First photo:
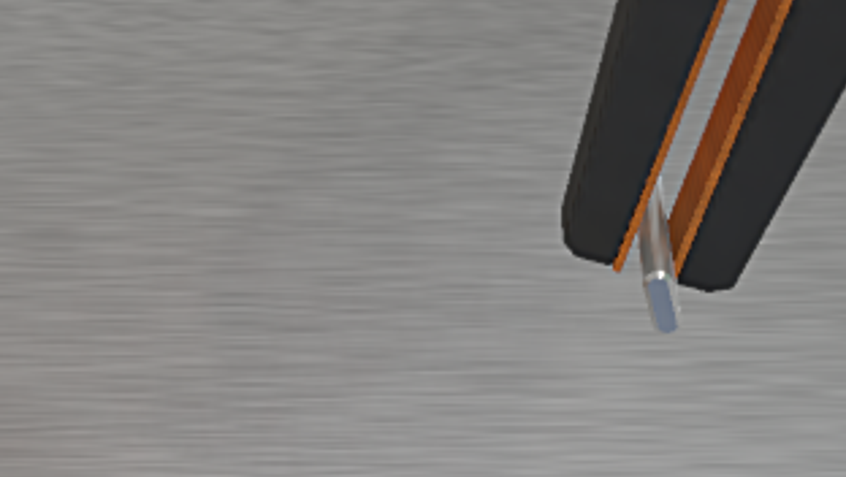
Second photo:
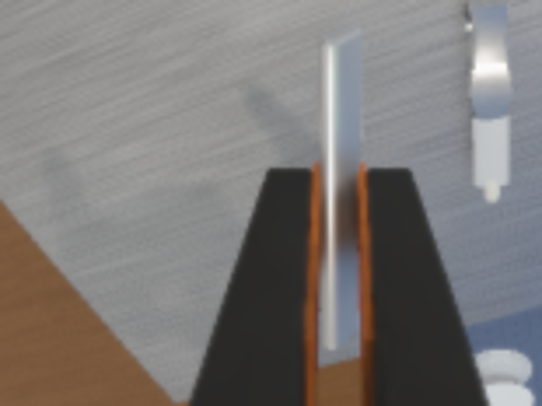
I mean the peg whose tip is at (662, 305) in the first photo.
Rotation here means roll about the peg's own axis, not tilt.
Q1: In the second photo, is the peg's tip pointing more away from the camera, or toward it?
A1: away
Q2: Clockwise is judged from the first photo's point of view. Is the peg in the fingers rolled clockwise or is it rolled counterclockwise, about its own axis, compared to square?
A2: counterclockwise
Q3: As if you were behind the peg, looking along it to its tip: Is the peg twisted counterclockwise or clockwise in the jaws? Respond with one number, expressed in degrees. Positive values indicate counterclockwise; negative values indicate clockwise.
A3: -30.0
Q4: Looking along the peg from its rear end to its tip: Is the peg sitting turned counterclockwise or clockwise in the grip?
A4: clockwise
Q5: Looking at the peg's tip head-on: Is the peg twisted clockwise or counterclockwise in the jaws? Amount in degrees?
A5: counterclockwise, 30.0 deg
